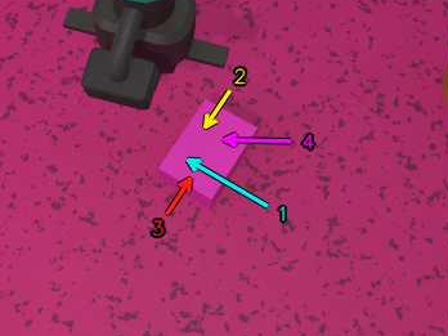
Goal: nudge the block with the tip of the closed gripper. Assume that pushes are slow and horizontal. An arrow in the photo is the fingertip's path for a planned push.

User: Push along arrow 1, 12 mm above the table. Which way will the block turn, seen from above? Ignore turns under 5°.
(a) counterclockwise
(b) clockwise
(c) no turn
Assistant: b
